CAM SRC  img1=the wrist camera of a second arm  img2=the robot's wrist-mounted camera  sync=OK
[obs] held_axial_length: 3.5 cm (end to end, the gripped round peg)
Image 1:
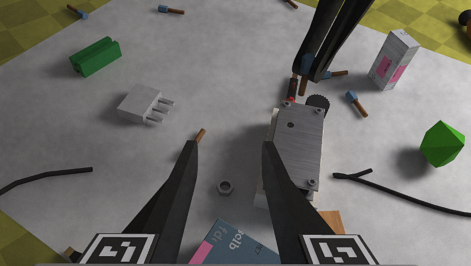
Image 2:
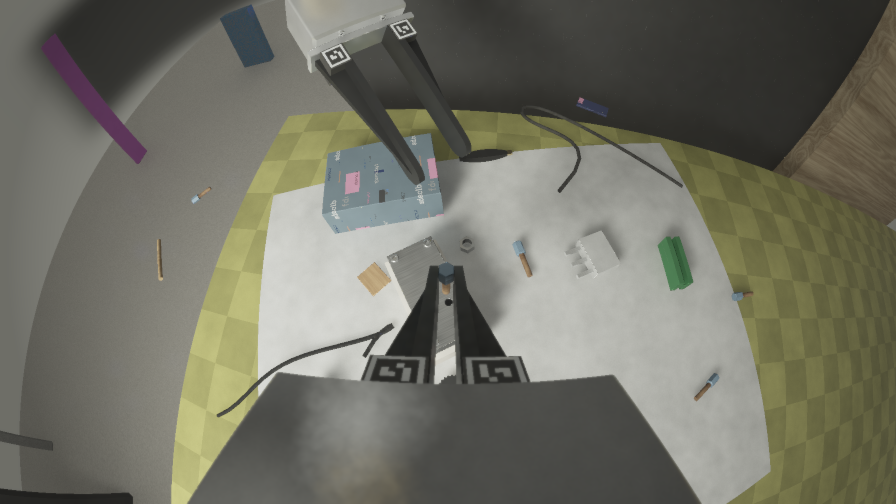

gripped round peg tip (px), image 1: [301, 94]
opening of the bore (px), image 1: [290, 124]
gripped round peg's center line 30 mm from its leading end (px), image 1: [308, 62]
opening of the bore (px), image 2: [448, 302]
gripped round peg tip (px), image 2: [446, 290]
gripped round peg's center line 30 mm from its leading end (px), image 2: [446, 272]
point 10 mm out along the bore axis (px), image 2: [447, 297]
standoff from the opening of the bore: 34 mm
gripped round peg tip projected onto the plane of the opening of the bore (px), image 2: [449, 306]
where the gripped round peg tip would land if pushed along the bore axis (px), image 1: [291, 122]
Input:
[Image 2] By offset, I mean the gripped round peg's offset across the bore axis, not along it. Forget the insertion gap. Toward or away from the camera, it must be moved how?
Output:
Away from the camera
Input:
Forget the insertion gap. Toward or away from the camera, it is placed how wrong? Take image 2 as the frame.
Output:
Too much toward the camera
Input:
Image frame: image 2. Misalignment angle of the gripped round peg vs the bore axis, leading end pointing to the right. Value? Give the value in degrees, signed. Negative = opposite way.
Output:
-4
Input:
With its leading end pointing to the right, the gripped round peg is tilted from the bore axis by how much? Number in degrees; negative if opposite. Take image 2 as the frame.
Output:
-4
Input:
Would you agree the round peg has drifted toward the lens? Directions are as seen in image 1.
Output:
No
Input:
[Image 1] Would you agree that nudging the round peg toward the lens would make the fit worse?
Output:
No
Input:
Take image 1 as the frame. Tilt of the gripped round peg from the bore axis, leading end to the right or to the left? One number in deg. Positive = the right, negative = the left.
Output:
4
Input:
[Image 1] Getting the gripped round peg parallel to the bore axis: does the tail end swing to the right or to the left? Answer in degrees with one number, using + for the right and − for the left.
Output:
4
